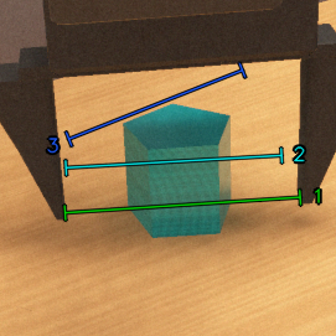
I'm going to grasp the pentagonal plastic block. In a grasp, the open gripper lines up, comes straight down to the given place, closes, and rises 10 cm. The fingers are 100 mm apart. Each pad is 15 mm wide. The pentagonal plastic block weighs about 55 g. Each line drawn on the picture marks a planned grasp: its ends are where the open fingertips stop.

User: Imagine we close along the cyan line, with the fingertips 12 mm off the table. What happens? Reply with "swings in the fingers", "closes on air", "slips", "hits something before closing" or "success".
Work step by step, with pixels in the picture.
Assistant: Open fingertips: (66, 167) and (281, 155)
Way in: clear.
The fingers overlap it by 31 mm from their tips.
They meet a corner or a slope.
That's too steep for friction to hold.
Answer: slips
